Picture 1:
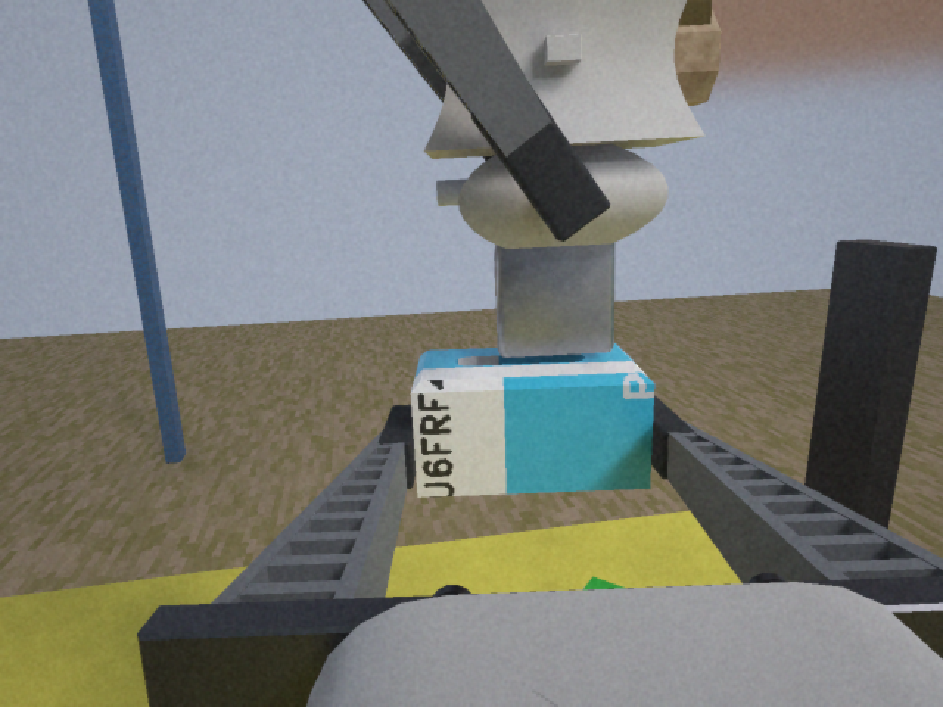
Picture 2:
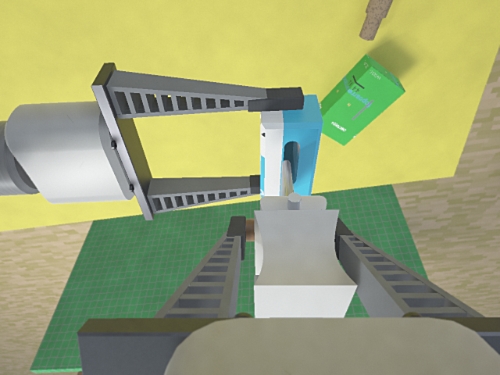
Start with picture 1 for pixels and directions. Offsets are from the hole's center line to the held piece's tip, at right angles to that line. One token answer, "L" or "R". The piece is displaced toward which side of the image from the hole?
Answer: R

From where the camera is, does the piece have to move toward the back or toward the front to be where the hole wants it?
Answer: back
